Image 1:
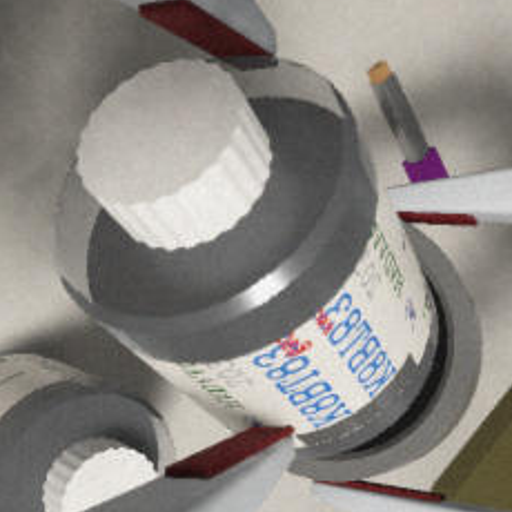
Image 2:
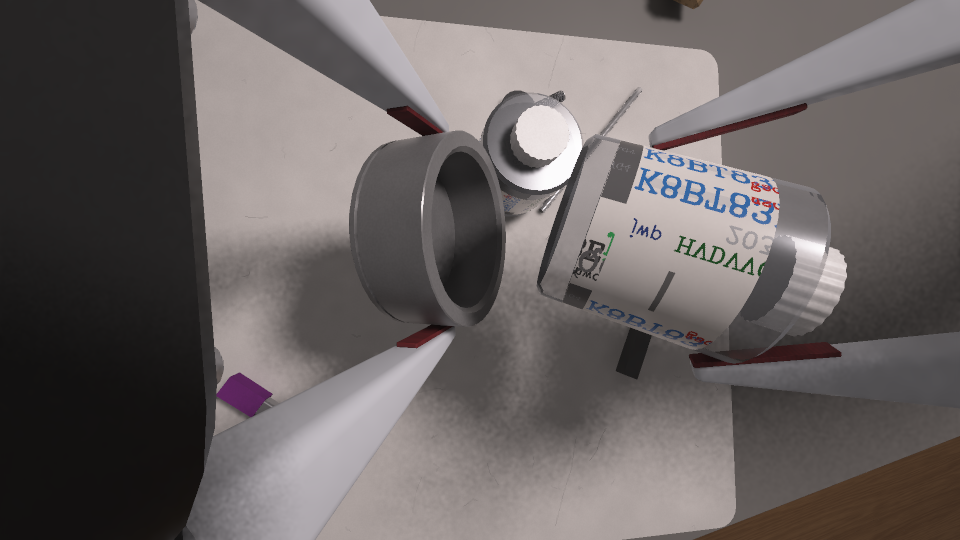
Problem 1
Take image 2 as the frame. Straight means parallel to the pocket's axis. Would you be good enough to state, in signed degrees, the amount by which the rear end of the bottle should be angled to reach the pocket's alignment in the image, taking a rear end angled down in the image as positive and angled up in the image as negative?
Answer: -20°

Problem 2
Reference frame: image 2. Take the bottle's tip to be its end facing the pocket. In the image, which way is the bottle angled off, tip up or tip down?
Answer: Tip up

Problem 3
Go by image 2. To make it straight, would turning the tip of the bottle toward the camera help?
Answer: No

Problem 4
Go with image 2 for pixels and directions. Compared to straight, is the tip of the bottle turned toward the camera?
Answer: Yes

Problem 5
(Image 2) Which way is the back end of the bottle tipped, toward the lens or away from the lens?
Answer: Away from the lens

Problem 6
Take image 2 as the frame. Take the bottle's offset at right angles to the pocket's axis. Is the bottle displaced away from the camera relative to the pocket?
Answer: No

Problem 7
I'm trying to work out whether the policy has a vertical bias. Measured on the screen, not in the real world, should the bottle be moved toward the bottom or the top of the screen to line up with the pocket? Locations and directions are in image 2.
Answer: Bottom

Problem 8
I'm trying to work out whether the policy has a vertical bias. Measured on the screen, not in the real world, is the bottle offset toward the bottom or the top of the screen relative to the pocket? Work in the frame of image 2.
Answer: Top

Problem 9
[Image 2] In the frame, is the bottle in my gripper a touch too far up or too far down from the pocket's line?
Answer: up
